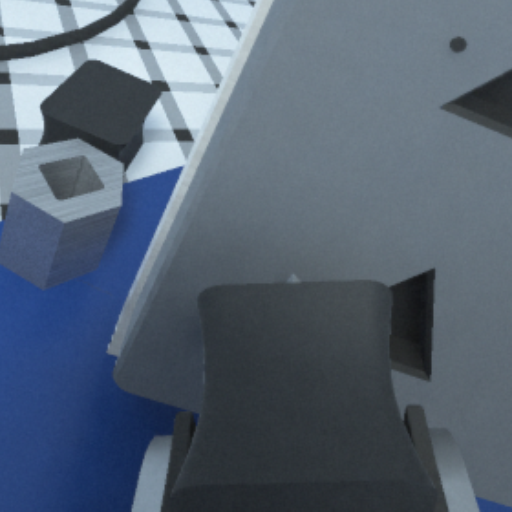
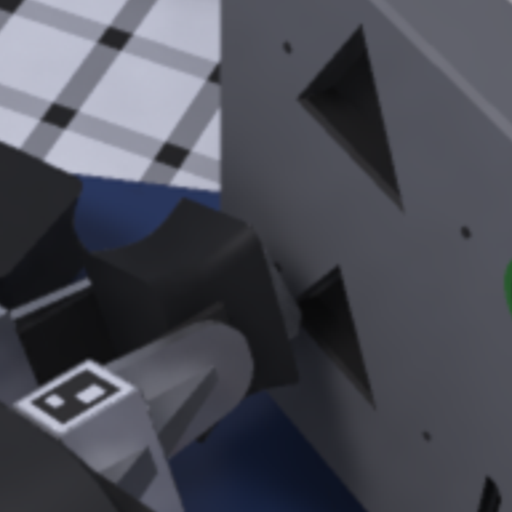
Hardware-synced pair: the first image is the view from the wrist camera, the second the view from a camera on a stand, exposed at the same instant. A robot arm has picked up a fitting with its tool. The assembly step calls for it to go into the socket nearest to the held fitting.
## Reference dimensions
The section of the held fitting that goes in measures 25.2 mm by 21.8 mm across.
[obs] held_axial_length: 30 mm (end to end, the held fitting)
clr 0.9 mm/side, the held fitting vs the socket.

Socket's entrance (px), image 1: (380, 330)
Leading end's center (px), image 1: (294, 317)
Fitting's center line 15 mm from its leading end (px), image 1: (299, 414)
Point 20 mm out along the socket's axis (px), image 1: (396, 456)
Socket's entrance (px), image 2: (332, 328)
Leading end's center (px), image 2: (266, 276)
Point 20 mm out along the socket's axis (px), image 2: (247, 373)
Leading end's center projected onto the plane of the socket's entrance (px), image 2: (282, 267)
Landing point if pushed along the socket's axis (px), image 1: (295, 297)
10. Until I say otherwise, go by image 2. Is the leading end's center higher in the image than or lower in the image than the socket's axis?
Higher
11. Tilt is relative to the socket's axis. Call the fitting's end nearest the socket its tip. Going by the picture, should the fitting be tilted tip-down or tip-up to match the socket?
tip-down
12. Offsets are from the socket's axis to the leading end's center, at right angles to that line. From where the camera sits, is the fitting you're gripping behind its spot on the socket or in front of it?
Behind
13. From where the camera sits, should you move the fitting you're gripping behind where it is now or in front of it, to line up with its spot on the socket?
In front
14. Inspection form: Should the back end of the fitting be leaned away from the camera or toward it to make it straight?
The back end should be leaned 2° away from the camera.
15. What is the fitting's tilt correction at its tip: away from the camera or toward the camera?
The tip needs 2° toward the camera.
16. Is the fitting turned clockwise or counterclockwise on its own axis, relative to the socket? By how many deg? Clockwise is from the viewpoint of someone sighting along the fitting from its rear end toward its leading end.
Counterclockwise, 26°
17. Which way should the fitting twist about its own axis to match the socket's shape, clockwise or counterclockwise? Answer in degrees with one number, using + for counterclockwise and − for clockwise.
-26
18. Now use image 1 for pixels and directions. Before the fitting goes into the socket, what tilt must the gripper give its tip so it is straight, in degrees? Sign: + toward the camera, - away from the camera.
-2°
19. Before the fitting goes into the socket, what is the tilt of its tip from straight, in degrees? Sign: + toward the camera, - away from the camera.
+2°
